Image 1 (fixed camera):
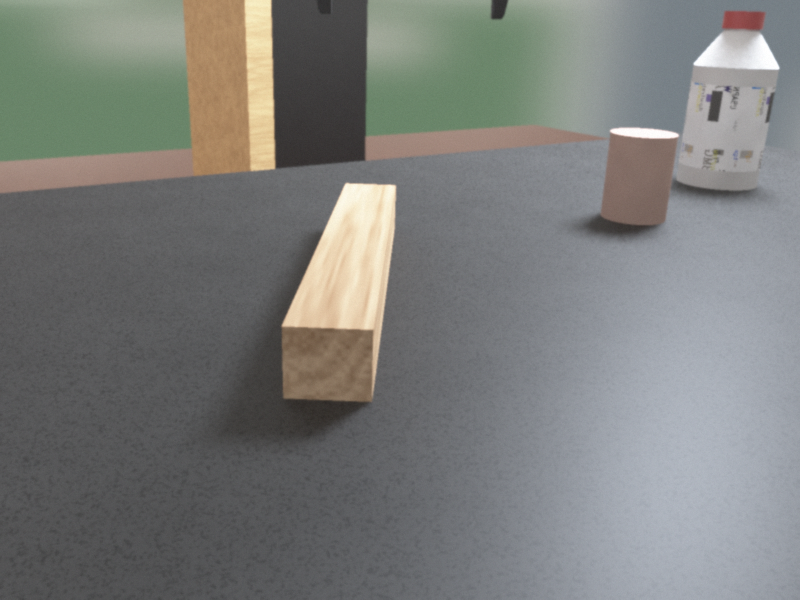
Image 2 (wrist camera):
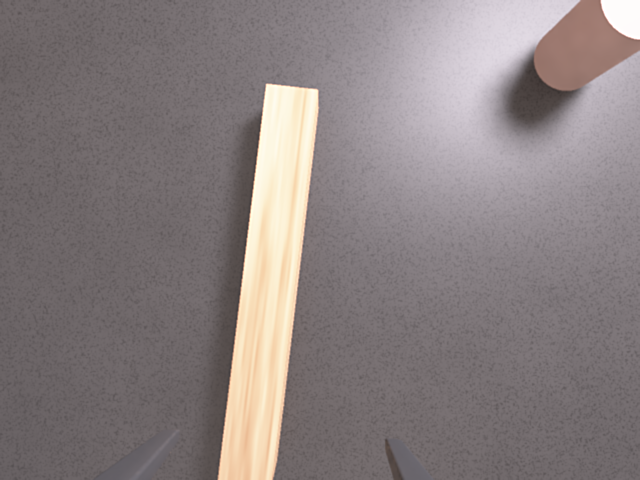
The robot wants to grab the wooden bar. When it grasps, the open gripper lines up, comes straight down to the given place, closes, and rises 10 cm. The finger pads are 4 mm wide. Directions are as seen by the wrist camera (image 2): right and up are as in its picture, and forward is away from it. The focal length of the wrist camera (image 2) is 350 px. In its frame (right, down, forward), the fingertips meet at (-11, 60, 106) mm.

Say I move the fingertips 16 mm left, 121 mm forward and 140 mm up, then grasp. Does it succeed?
Yes.

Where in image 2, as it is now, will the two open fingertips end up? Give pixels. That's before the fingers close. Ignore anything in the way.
(229, 115) and (324, 118)

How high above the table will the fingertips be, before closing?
9 mm

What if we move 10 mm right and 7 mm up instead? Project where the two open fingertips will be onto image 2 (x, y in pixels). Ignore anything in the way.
(213, 411) and (418, 419)
